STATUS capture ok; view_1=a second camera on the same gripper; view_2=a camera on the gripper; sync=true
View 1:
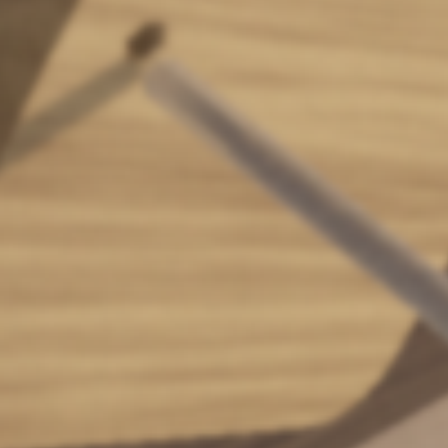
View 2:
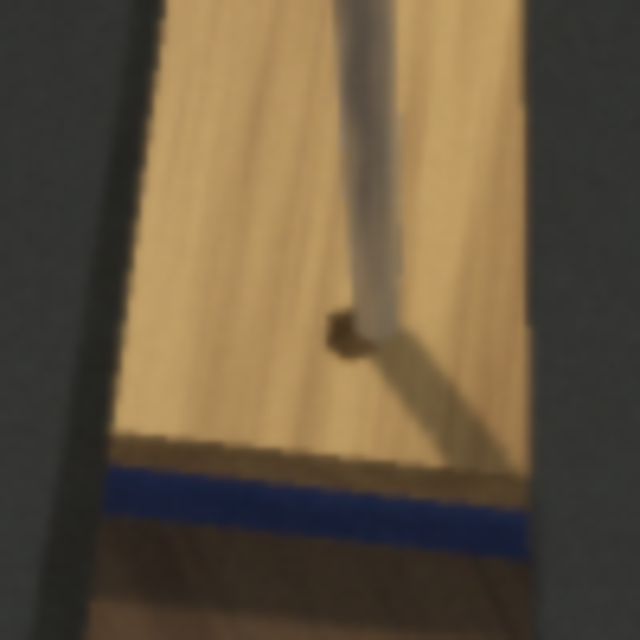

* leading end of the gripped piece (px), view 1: [158, 75]
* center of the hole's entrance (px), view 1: [146, 43]
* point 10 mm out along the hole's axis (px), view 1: [235, 115]
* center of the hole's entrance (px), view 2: [353, 334]
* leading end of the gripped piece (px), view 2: [378, 320]
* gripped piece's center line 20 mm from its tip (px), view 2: [373, 215]
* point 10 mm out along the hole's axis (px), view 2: [349, 284]
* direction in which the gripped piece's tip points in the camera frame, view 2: [-0.07, 0.54, 0.84]
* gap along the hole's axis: 1.8 mm
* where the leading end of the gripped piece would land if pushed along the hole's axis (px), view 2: [378, 328]
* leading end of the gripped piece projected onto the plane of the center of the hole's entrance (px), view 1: [142, 62]
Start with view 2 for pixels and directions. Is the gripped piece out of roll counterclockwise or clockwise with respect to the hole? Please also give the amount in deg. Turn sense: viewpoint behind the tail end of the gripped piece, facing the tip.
Hard to tell from this view: somewhere between 11 degrees clockwise and 17 degrees counterclockwise. I'd look again from closer, or from another side.
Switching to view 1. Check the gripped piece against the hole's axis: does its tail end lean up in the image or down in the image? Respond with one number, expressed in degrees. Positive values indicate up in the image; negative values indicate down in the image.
0
